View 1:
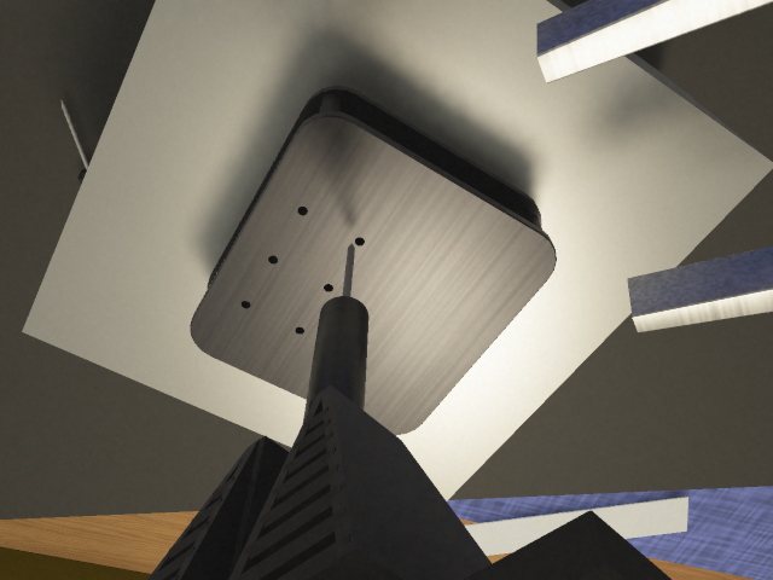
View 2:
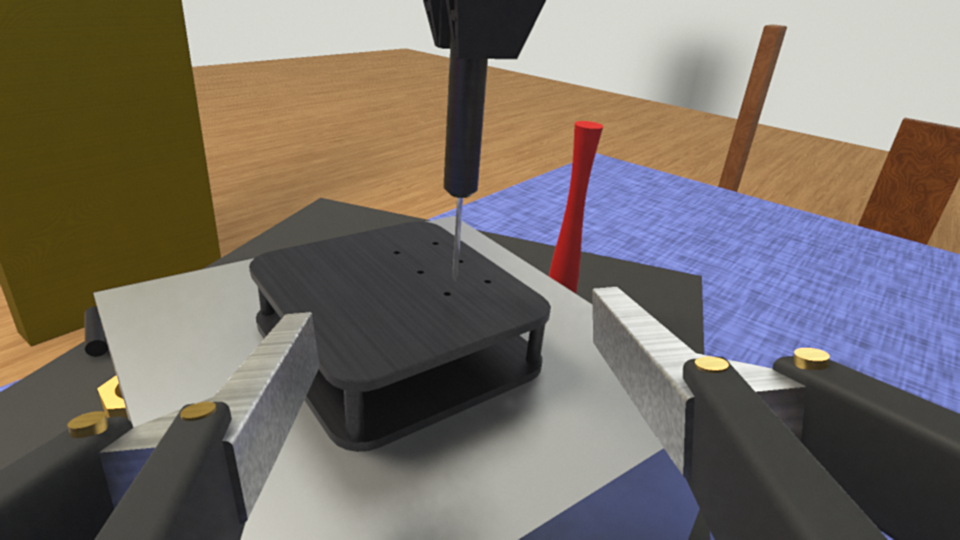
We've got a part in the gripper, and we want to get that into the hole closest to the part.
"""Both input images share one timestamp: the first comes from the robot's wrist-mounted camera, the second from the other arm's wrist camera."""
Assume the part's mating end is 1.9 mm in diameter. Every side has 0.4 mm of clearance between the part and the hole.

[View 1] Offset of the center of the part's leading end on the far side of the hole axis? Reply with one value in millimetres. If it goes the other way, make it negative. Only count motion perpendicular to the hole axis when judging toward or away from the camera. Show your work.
View 1: leading end at (351, 243), hole at (359, 241)
View 2: leading end at (454, 282), hole at (447, 293)
Let g be the gap along the axis, d the offset away from view 1's camera, and s the offset to the right in view 1
s ≈ -2.0 mm
In view 1 it looks 0.7 mm out along the axis: 0.48 g + 0.88 d + 0.01 s = 0.7
In view 2 it looks 4.1 mm out along the axis: 0.86 g + 0.25 d - 0.45 s = 4.1
Solving: g = 4.1 mm, d = -1.4 mm
Final answer: -1.4

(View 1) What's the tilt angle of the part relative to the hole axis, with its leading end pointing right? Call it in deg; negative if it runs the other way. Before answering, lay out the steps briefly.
Leading end at (351, 243)
50 mm back along its center line: (339, 366)
If it were straight, that would be at (339, 366)
The difference has a component of 0.0 px left
At about 5.13 px/mm, that's 0.0 / 5.13 = 0.0 mm
Its tail end leans asin(0.0 / 50) = 0° that way
Final answer: 0

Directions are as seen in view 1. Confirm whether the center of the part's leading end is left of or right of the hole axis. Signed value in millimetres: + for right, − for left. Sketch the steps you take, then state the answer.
Leading end at (351, 243), hole at (359, 241)
Gap along the axis ≈ 4.1 mm
Pushed straight in, it lands at (352, 236)
Its miss has a component of 7.6 px left
Scale that way ≈ 3.81 px/mm
Offset = 7.6 / 3.81 = 2.0 mm
Final answer: -2.0

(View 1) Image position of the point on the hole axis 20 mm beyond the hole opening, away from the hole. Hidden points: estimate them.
(356, 281)

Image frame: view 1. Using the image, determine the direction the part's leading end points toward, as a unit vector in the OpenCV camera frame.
[0.01, -0.54, 0.84]

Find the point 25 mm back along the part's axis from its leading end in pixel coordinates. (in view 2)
(459, 212)

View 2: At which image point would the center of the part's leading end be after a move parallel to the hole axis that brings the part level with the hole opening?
(453, 292)

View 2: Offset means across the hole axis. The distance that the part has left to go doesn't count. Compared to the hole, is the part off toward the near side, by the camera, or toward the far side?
Toward the far side, 1.0 mm.

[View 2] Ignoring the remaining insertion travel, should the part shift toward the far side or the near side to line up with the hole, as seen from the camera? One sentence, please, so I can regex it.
It should shift toward the near side.
